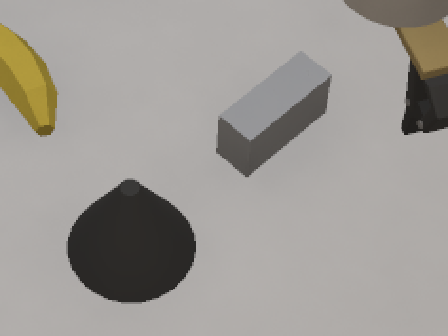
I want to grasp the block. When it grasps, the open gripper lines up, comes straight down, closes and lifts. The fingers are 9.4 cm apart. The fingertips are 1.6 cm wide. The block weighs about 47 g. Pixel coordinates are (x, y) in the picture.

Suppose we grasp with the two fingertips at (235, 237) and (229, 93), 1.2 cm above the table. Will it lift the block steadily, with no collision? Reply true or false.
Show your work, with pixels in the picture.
Way in: clear.
The fingers overlap it by 2.3 cm from their tips.
They meet a corner or a slope.
That's too steep for friction to hold.
Answer: false
